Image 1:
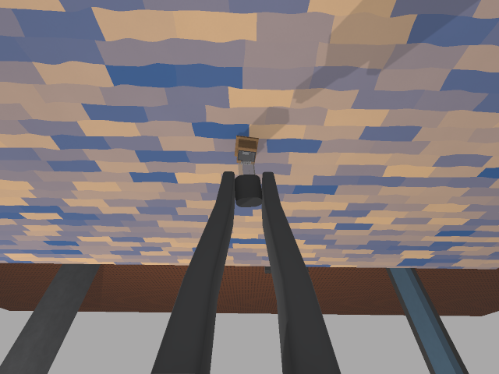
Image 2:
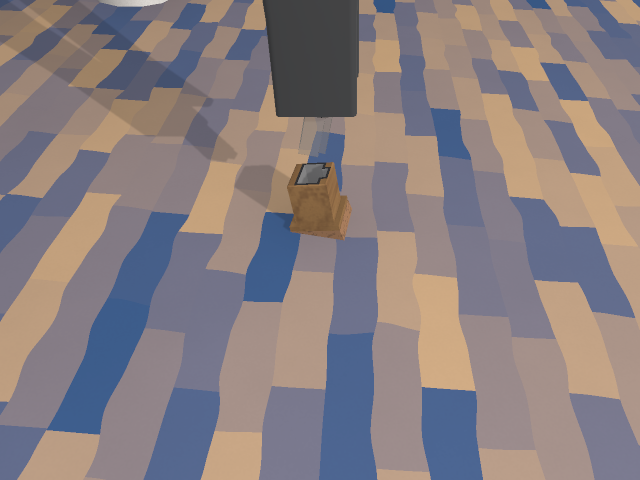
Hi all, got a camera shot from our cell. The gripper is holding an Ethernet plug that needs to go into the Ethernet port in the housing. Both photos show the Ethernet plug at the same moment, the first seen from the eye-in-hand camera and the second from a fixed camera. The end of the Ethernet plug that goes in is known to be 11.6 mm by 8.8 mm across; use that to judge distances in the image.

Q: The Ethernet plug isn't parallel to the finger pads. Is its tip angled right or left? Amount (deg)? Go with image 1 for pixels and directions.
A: 5° left
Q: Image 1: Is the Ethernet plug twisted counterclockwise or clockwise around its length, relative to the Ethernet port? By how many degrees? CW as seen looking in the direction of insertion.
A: 7° counterclockwise
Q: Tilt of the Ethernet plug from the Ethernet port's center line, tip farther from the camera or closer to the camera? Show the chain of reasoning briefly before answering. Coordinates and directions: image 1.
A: If it were straight, the Ethernet plug would be seen about 28° from end-on
It's seen about 48° from end-on
Its back end leans 48 - 28 = 20° farther from the camera, so its tip points closer to the camera
=> Closer
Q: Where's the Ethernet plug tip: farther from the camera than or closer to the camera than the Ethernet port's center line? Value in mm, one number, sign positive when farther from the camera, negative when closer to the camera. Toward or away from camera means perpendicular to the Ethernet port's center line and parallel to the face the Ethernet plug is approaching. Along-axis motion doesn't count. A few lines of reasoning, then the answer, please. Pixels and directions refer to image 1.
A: Image 1: tip at [245, 164], Ethernet port at [246, 156]
Image 2: tip at [309, 147], Ethernet port at [310, 173]
Let g be the gap along the axis, d the offset away from image 1's camera, and s the offset to the right in image 1
s ≈ -0.7 mm
In image 1 it looks 5.9 mm out along the axis: 0.43 g + 0.9 d = 5.9
In image 2 it looks 8.4 mm out along the axis: 0.86 g - 0.09 d + 0.5 s = 8.4
Solving: g = 10.3 mm, d = 1.6 mm
=> 1.6
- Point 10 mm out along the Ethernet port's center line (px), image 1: [246, 162]
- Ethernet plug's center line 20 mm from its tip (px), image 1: [247, 185]
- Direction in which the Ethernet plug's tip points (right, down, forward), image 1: [-0.08, -0.82, 0.57]
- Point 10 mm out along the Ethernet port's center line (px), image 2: [305, 148]
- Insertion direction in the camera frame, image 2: [0.17, 0.77, 0.62]
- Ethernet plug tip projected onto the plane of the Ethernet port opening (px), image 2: [315, 174]
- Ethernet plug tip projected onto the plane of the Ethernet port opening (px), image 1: [245, 158]
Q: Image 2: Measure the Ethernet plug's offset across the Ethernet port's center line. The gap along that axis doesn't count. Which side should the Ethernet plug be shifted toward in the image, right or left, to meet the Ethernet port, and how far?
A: Left, 1.4 mm
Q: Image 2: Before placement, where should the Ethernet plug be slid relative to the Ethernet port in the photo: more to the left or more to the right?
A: It should be slid more to the left.
